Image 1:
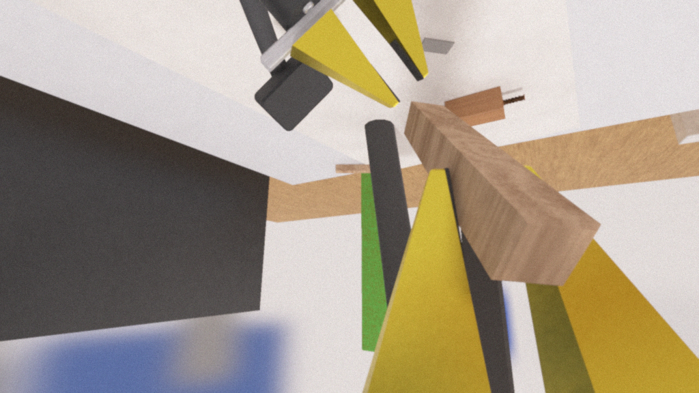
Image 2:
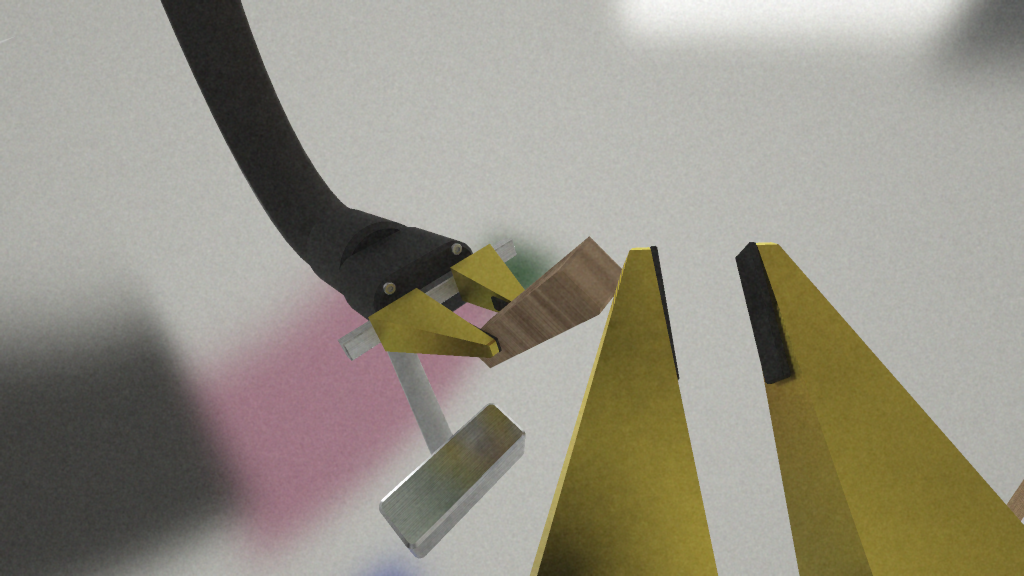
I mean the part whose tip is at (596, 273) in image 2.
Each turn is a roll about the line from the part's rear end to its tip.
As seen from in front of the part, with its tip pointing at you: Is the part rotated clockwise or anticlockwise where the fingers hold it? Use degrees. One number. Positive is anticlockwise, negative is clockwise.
+11
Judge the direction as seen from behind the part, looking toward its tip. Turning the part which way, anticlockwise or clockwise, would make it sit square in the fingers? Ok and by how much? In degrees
11° anticlockwise
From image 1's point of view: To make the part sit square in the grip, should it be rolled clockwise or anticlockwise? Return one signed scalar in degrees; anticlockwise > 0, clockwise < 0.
+11
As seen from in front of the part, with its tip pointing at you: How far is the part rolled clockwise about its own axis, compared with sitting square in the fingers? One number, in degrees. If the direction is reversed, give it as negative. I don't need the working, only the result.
-11
